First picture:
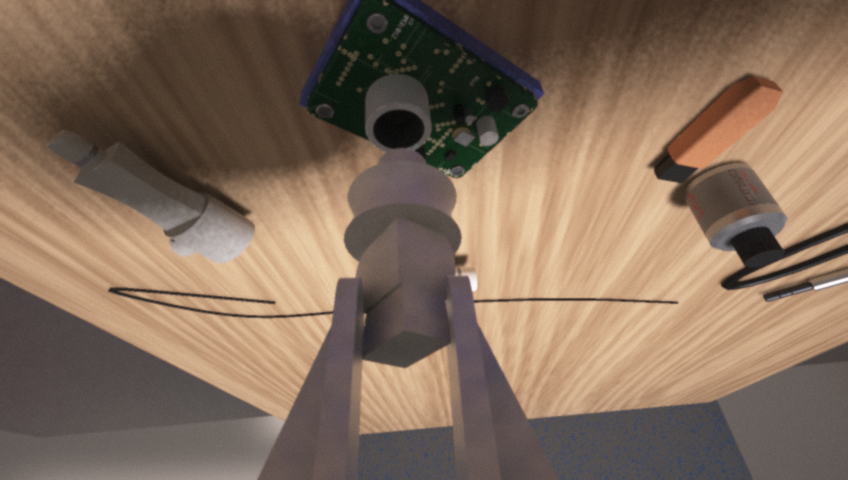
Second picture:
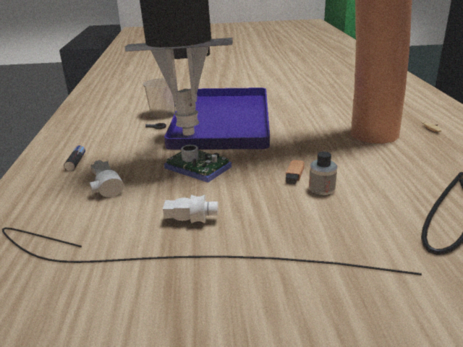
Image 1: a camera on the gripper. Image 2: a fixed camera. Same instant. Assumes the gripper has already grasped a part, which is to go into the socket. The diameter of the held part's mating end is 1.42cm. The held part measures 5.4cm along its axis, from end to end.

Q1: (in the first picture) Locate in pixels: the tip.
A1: x=401, y=166

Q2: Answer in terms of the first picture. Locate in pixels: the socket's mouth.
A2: x=398, y=130

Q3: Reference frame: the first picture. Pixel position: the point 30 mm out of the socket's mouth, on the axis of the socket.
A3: x=403, y=205

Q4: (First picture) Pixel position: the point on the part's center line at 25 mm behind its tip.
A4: x=403, y=237

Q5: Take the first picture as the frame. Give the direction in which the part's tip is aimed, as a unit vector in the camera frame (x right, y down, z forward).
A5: [-0.03, -0.80, 0.60]

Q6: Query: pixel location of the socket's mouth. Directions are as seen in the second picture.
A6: x=189, y=148

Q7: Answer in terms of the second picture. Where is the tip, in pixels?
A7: x=188, y=133

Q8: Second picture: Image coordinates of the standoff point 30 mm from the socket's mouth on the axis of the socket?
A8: x=187, y=125

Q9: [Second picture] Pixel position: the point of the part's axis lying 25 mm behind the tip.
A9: x=186, y=114

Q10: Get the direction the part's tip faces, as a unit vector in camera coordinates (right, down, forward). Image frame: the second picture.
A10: [0.07, 0.91, 0.42]

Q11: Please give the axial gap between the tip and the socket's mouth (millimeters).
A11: 18.5

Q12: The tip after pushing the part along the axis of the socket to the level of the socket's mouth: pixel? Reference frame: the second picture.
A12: x=189, y=147

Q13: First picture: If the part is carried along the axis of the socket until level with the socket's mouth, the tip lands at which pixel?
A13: x=398, y=122

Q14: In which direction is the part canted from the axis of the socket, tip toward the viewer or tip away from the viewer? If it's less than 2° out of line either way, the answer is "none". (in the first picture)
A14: Away

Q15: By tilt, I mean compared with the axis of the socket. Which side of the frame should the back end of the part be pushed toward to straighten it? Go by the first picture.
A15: Right

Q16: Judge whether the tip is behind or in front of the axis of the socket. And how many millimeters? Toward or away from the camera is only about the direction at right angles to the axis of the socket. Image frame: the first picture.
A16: 3.0 mm in front

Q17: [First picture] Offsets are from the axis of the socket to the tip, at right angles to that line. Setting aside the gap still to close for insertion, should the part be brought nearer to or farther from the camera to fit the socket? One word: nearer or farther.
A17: farther
